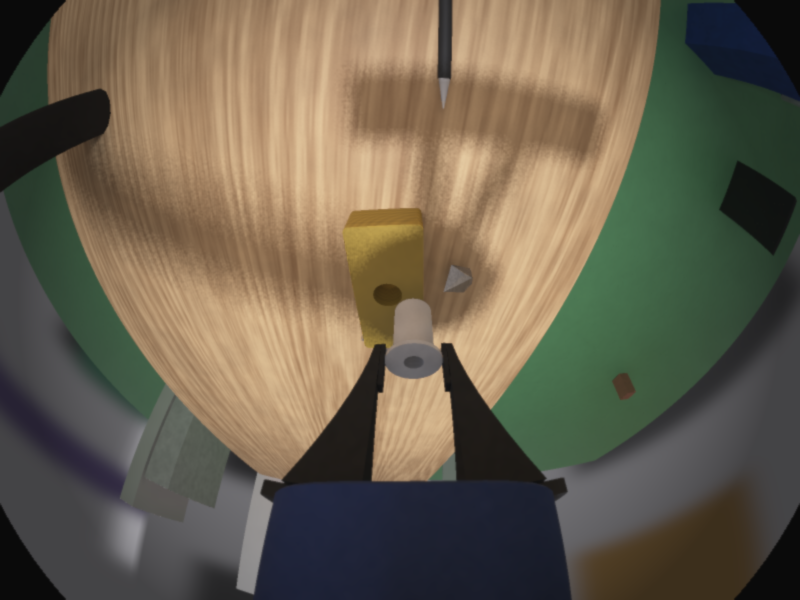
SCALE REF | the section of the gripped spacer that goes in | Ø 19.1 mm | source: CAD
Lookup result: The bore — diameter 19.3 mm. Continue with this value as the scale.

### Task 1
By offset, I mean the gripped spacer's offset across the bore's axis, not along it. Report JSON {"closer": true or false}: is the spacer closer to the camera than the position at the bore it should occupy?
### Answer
{"closer": true}
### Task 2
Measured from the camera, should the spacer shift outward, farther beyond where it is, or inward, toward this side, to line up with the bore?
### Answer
Outward
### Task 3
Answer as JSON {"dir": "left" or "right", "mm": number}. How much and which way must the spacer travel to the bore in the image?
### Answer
{"dir": "left", "mm": 15}
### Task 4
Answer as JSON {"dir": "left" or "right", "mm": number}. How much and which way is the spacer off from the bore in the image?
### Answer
{"dir": "right", "mm": 15}
